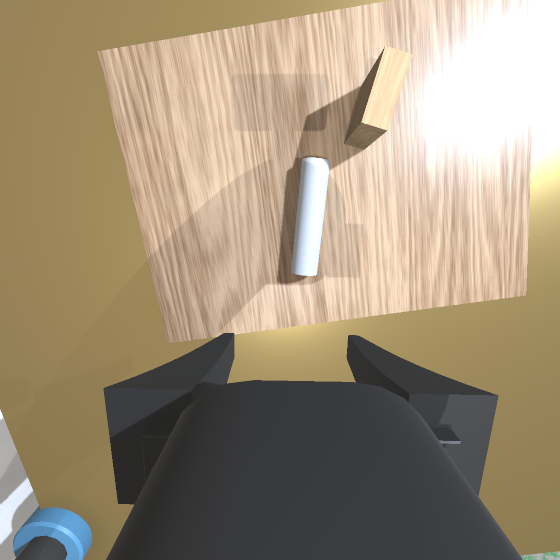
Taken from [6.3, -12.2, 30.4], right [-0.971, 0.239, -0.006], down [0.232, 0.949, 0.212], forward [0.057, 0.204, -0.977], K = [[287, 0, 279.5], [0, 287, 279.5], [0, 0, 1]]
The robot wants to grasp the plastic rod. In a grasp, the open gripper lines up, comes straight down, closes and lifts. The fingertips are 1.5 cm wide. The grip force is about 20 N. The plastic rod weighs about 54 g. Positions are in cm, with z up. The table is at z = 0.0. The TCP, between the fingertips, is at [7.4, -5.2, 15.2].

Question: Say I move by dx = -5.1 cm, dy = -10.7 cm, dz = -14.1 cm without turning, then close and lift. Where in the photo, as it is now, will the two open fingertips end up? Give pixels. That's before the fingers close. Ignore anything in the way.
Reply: [278, 168] and [345, 169]

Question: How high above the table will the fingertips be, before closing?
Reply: 1.1 cm

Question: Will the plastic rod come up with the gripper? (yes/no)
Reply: yes
